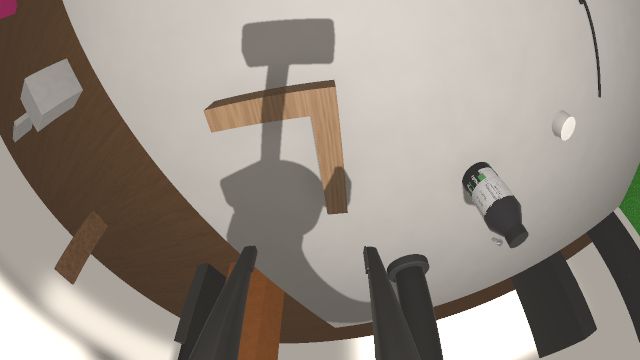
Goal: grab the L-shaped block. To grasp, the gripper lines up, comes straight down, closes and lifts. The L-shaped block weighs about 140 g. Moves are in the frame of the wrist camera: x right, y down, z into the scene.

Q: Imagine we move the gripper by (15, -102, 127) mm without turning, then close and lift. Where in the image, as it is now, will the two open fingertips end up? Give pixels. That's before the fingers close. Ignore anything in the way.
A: (299, 127) and (356, 126)

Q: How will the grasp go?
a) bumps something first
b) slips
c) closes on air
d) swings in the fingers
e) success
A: e

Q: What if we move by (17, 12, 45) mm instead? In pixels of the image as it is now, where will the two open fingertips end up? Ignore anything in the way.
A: (293, 247) and (374, 246)

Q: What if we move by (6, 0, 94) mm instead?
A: (287, 222) and (352, 221)
